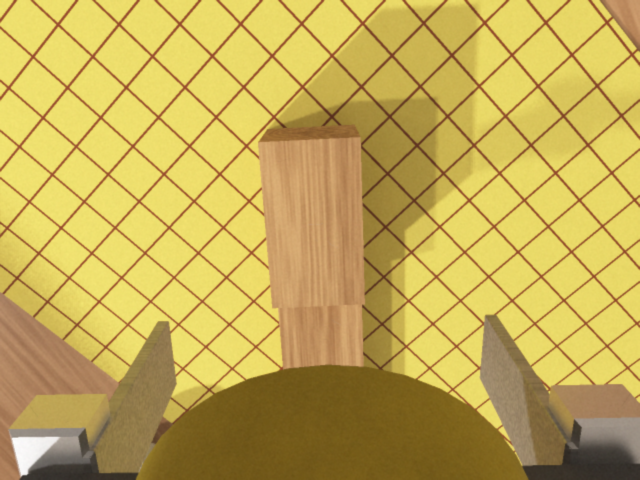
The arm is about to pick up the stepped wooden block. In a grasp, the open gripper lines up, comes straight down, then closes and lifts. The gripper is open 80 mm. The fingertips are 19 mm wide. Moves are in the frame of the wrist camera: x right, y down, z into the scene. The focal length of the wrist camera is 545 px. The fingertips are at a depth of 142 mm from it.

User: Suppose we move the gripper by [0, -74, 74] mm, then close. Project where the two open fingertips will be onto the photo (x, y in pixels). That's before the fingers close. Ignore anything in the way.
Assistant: [224, 128] and [426, 123]

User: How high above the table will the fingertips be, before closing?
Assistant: 20 mm

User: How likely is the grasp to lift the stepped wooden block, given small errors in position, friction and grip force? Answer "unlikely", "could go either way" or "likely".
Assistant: likely

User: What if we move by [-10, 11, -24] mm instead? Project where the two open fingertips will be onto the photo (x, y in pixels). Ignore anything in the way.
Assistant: [100, 423] and [469, 416]

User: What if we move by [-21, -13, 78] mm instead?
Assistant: [174, 280] and [372, 276]

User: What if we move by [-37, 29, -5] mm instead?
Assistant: [21, 473] and [339, 467]

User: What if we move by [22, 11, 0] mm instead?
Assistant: [259, 395] and [567, 389]
